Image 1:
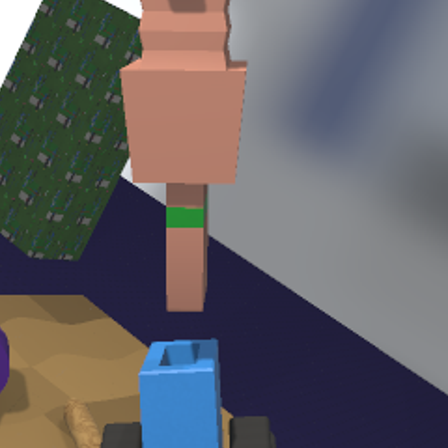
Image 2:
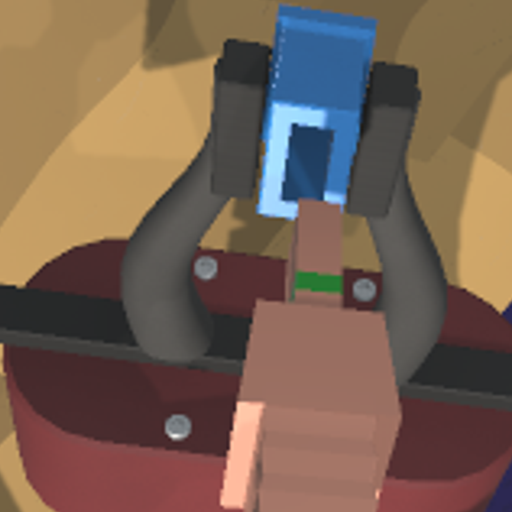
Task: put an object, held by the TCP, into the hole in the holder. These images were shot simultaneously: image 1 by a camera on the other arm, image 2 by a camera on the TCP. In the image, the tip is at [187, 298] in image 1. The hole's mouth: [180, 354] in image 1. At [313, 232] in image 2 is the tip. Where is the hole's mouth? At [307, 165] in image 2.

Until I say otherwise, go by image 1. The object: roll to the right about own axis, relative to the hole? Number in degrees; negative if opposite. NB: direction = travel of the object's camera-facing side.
-1
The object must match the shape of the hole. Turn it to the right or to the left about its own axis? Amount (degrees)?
1° right
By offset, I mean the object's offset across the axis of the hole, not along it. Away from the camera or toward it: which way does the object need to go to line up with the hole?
away
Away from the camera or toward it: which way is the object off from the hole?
toward
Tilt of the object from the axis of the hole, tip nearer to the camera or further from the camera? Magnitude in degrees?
9° further
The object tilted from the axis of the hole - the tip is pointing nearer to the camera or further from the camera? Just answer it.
Further
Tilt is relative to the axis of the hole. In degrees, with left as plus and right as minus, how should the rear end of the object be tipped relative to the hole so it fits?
+3°
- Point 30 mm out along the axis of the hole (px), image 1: [171, 184]
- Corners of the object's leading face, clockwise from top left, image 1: [175, 285], [206, 286], [202, 312], [167, 311]
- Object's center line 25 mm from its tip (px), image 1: [188, 154]
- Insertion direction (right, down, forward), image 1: [0.05, 1.00, 0.02]
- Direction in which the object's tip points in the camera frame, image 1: [-0.01, 0.98, 0.18]
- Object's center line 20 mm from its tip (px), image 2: [311, 339]
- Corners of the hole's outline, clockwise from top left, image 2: [291, 122], [335, 129], [322, 207], [279, 200]
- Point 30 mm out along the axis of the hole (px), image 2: [291, 288]
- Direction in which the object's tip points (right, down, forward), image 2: [-0.04, -0.67, 0.74]
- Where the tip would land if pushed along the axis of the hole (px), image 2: [318, 191]
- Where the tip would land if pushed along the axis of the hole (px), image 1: [191, 360]
